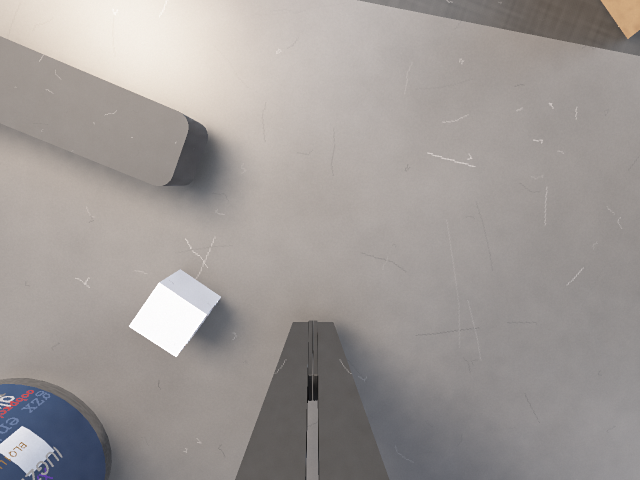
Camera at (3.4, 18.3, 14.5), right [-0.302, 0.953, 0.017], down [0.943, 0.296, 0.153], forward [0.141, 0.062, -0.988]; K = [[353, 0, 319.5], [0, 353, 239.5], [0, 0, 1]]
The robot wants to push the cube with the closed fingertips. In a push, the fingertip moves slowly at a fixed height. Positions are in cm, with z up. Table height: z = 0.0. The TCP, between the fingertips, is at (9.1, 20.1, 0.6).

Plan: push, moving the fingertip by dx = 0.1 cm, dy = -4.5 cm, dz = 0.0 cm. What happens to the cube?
It slides, and turns counterclockwise by about 25° (seen from above).

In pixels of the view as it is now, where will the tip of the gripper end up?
(207, 304)
